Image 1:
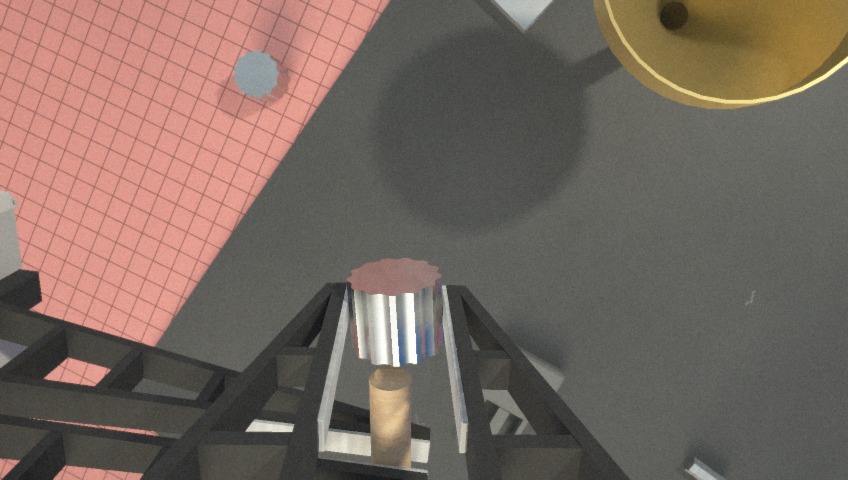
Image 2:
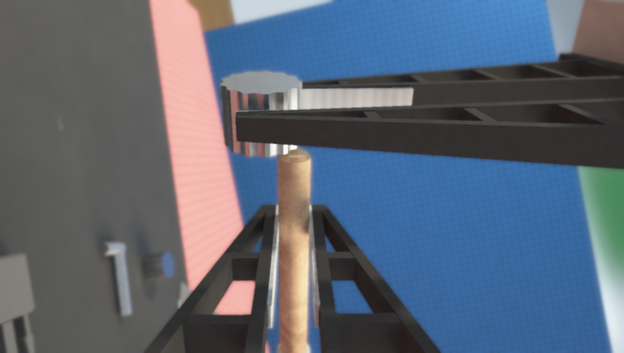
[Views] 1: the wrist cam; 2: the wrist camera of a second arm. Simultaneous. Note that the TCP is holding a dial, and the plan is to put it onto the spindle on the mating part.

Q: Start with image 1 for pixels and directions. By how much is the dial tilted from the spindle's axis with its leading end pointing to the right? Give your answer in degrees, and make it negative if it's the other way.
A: 3

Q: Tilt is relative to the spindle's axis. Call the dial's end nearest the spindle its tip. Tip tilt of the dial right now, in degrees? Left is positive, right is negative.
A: -3°

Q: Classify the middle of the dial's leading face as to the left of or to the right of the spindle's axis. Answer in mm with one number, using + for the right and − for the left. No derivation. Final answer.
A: 1.4

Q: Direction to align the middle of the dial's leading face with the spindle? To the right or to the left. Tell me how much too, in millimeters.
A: 1.4 mm left

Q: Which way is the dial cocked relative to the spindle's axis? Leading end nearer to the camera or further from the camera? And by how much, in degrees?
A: 0°

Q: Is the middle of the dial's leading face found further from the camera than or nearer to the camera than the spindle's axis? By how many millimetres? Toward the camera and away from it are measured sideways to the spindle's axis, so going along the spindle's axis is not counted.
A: 6.8 mm further

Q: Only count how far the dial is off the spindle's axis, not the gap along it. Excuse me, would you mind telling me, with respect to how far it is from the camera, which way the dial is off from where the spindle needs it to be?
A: Too far from the camera
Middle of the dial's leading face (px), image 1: [398, 341]
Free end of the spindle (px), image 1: [390, 374]
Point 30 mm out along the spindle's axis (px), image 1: [388, 209]
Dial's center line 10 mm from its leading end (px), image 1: [395, 292]
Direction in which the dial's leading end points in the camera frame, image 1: [0.04, 0.94, 0.34]
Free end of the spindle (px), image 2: [294, 152]
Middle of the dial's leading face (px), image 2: [262, 140]
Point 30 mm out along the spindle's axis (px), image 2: [294, 8]
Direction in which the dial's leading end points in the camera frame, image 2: [-0.03, 0.88, 0.48]
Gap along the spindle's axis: 2.5 mm
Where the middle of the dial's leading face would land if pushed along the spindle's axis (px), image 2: [263, 151]
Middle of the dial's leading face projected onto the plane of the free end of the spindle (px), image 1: [398, 353]
